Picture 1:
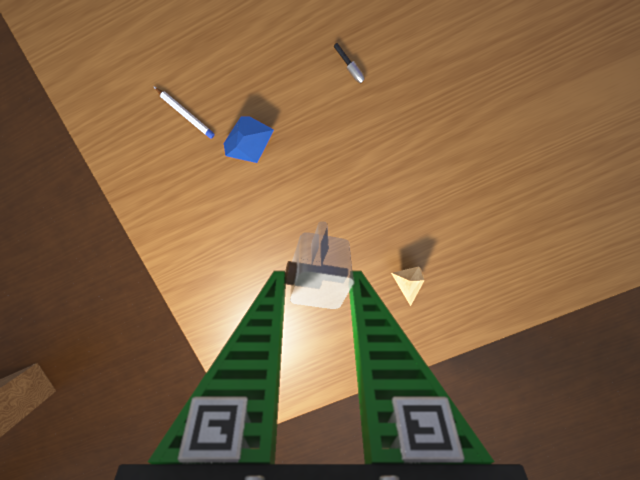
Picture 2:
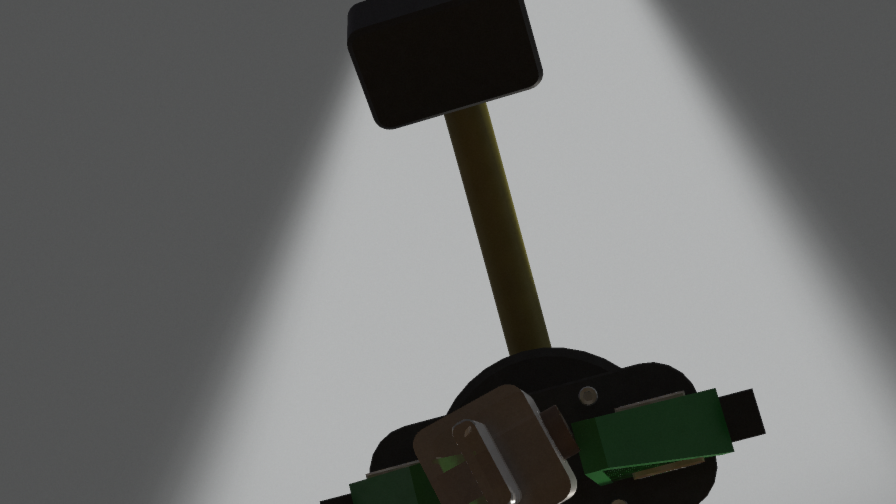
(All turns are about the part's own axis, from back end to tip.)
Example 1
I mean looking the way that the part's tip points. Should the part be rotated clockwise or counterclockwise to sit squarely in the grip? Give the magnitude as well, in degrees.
14° counterclockwise
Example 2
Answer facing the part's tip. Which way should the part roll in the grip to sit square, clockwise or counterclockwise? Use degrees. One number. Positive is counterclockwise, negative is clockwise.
-14
